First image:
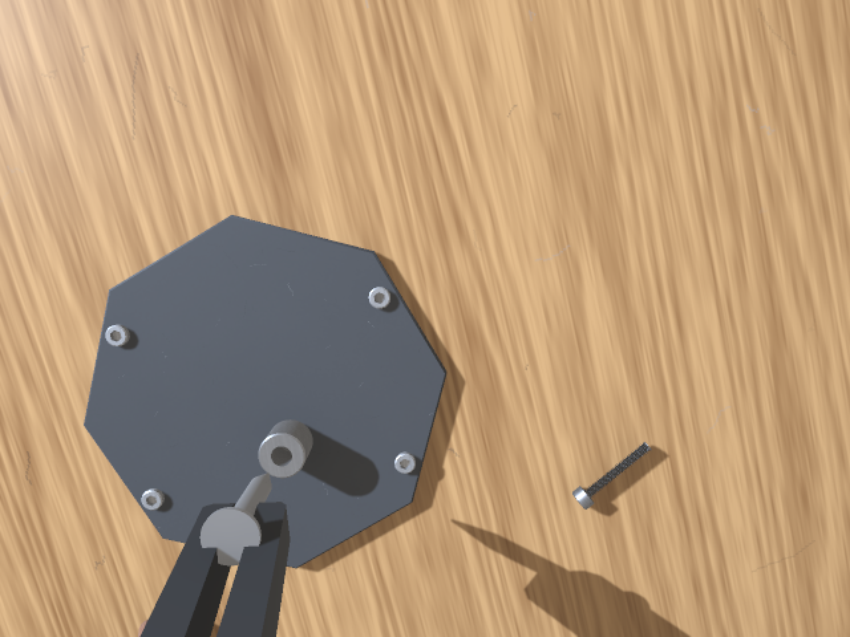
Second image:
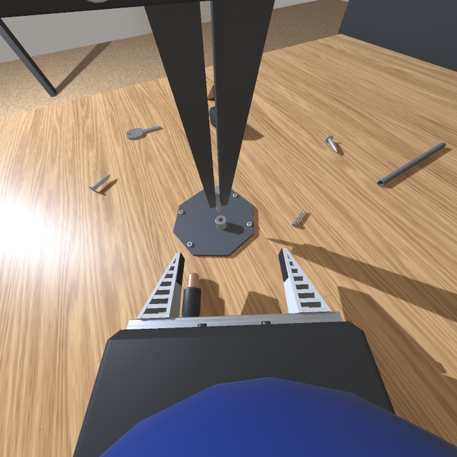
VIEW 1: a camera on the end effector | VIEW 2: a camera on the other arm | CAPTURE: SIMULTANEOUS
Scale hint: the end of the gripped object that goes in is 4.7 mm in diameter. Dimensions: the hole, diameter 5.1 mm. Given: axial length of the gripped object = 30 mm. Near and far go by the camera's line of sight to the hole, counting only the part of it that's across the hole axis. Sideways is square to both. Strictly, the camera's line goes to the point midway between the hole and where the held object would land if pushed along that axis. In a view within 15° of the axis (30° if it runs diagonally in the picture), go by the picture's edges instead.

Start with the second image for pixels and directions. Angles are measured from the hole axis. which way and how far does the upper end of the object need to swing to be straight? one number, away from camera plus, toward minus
-2°
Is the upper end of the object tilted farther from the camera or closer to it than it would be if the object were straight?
farther
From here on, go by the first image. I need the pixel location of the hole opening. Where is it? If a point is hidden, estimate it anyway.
(281, 456)
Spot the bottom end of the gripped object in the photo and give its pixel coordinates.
(267, 474)
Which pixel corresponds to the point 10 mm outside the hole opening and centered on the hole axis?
(272, 472)
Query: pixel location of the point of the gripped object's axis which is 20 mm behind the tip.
(245, 512)
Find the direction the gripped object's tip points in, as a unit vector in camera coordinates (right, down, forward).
[-0.04, -0.11, 0.99]
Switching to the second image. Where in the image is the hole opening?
(220, 219)
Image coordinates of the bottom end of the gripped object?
(219, 212)
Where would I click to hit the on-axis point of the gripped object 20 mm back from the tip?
(217, 198)
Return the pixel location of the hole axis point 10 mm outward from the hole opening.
(219, 214)
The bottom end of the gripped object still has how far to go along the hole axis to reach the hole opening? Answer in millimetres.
12.3 mm
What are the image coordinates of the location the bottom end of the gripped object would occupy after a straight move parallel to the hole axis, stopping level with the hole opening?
(220, 219)
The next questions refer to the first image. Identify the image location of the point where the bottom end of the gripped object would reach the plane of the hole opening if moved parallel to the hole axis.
(279, 454)
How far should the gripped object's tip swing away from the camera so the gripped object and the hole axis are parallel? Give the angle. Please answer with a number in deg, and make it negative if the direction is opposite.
-2
